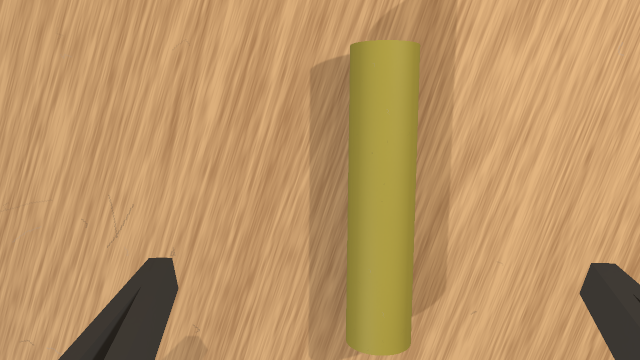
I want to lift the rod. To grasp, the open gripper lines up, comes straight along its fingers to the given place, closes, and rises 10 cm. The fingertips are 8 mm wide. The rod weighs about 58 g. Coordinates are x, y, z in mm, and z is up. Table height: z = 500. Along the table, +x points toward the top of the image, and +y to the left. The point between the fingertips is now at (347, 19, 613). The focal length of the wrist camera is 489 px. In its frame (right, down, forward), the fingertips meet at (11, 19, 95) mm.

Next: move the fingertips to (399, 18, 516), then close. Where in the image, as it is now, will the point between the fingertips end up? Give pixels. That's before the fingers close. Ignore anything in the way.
(357, 60)

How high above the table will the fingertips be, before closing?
16 mm

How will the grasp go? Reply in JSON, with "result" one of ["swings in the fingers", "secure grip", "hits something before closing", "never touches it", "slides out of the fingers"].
{"result": "secure grip"}

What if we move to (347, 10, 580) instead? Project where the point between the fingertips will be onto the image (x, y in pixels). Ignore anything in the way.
(398, 235)

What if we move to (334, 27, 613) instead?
(336, 340)
